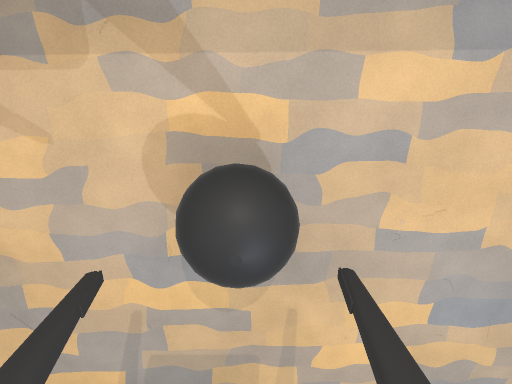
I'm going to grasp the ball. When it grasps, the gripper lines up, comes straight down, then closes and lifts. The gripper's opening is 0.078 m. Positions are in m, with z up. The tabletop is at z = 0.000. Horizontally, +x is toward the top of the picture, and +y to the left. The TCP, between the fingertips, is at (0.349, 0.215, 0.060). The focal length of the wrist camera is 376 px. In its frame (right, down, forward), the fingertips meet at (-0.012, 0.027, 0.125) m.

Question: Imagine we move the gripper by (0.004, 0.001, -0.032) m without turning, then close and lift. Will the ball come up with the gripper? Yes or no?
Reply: Yes

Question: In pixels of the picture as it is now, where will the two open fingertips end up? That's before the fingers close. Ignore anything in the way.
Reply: (126, 216) and (318, 214)

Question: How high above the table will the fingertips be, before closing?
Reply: 0.028 m

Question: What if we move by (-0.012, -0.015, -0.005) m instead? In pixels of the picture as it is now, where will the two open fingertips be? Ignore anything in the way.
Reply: (155, 293) and (373, 290)

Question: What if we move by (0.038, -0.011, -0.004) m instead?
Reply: (124, 163) and (383, 161)
